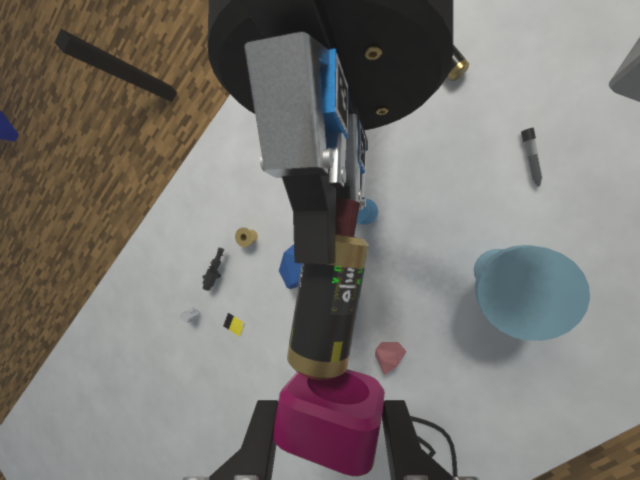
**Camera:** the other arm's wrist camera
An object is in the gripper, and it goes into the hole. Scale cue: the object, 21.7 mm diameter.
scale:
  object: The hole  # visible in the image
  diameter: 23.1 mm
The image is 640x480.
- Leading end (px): (316, 365)
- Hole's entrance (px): (338, 385)
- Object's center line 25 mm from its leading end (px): (328, 297)
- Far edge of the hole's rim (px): (339, 370)
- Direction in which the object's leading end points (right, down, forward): [-0.17, 0.98, 0.05]
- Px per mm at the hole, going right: 2.7
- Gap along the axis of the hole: 7 mm
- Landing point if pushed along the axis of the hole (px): (313, 386)
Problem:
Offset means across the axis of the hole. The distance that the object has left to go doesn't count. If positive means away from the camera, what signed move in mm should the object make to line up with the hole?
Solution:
+4 mm
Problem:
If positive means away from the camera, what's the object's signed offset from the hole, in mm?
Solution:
-4 mm
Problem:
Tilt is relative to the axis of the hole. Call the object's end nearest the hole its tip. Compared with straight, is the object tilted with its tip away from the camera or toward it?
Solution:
It's tilted with its tip away from the camera.
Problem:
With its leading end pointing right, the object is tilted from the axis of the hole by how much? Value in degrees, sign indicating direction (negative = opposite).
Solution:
0
